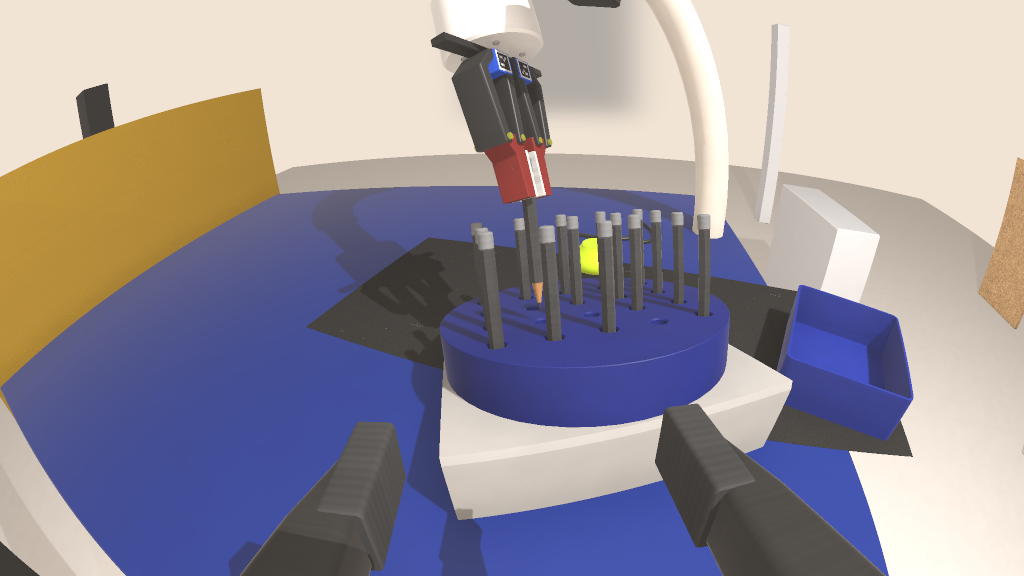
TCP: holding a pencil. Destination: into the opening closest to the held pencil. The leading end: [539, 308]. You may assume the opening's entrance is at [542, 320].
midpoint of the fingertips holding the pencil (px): [528, 199]
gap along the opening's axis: 9.8 mm
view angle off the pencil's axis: 74°
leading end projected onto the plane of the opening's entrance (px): [541, 321]
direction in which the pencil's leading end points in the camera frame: [0.11, 0.97, 0.23]
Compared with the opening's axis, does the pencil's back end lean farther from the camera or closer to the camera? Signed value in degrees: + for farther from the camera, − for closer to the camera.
0
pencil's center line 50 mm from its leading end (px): [532, 239]
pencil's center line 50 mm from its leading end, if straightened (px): [534, 238]
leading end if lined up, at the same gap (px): [541, 308]
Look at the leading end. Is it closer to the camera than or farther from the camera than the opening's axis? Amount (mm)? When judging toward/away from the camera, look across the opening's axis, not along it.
Can't tell exactly from this view: somewhere between 7.0 mm closer and 3.0 mm farther. I'd look again from closer, or from another side.
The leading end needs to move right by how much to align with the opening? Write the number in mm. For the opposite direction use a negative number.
+1.3
